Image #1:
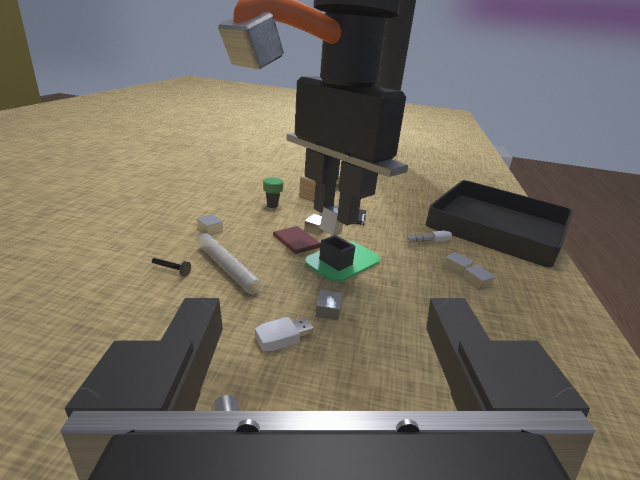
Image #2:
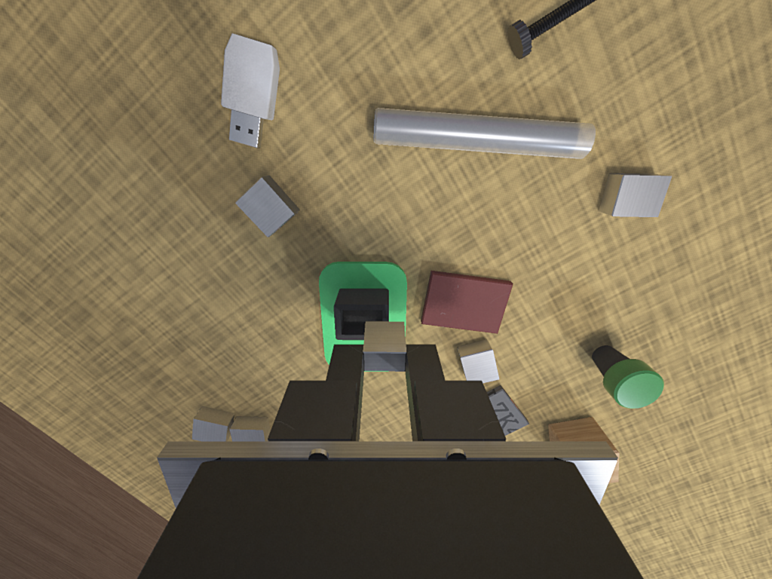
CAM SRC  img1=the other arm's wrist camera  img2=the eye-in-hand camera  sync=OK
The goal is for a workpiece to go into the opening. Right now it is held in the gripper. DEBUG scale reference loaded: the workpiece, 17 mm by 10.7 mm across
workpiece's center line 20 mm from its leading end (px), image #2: [384, 362]
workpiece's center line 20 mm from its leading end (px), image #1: [334, 210]
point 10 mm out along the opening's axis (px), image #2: [359, 333]
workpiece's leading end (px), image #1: [330, 231]
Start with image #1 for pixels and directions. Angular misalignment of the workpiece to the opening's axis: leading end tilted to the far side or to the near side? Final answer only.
near side
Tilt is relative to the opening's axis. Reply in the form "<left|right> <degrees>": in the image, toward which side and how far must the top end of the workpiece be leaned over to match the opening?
left 6
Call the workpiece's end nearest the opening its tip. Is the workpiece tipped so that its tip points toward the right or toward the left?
Its tip points toward the left.
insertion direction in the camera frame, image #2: [0.02, -0.41, 0.91]
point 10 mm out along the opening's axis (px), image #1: [339, 233]
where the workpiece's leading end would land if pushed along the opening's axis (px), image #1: [329, 238]
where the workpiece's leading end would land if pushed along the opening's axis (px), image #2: [385, 322]
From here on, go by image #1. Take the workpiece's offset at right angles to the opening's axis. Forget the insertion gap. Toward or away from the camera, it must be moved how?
Toward the camera
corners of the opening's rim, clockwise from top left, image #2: [340, 310], [382, 310], [382, 335], [341, 334]
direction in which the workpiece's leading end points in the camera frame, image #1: [-0.20, 0.91, 0.37]
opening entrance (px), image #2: [361, 322]
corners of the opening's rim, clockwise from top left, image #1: [324, 240], [335, 236], [351, 245], [341, 250]
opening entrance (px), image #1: [338, 243]
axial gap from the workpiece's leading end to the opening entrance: 0.0070 m
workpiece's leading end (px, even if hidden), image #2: [384, 330]
